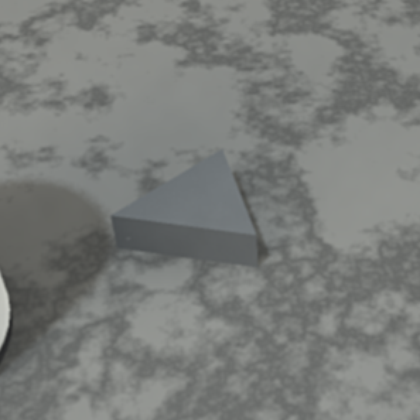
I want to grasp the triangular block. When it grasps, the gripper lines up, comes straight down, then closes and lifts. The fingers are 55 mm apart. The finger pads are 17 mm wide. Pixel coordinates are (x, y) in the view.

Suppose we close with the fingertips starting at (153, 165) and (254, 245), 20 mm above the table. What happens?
A finger catches its edge, and pushes it aside.
